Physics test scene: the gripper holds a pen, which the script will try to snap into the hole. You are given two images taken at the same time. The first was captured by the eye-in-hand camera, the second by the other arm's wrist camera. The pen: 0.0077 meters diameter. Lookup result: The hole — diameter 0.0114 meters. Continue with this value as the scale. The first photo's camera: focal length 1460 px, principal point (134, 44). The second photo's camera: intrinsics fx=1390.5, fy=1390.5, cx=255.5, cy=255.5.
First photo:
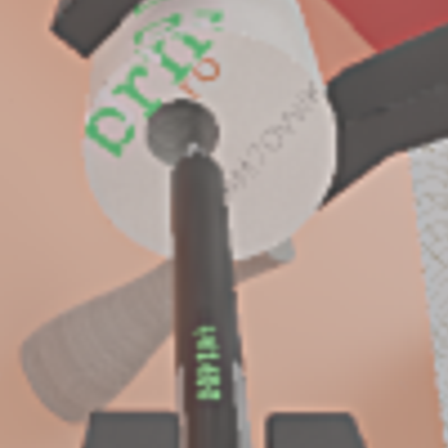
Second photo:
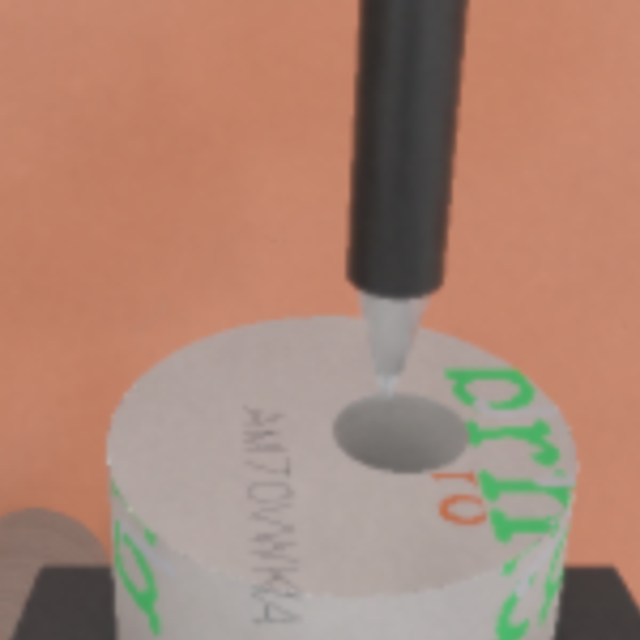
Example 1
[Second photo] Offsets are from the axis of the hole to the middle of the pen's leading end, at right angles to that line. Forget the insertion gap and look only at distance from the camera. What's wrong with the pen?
Too close to the camera.

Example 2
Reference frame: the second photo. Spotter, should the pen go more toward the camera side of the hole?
No

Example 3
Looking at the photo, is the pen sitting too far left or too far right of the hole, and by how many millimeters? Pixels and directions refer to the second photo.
Too far left, 1.3 mm

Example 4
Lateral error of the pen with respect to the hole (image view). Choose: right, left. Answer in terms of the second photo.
Left
